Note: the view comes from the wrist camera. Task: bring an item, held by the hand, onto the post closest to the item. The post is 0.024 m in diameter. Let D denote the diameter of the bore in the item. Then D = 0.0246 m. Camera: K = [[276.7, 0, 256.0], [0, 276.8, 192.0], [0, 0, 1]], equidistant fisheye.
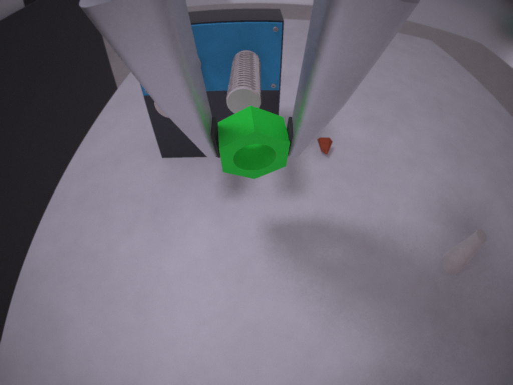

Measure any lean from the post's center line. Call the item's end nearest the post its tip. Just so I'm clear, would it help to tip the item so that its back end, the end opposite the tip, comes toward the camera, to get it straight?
Yes

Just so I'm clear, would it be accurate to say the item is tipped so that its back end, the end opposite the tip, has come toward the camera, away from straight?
No

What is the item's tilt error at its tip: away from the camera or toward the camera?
The tip is off by 9° toward the camera.

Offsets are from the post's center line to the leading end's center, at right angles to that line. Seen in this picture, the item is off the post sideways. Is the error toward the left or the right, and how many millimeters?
Toward the right, 5.6 mm

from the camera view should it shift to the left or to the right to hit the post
to the left

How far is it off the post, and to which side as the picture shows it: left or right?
5.6 mm to the right

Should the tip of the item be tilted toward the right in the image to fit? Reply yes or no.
yes

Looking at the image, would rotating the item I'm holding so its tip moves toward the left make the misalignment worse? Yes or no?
Yes

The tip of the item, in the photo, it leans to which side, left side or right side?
left

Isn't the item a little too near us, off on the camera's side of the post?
No

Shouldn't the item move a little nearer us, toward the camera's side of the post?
Yes
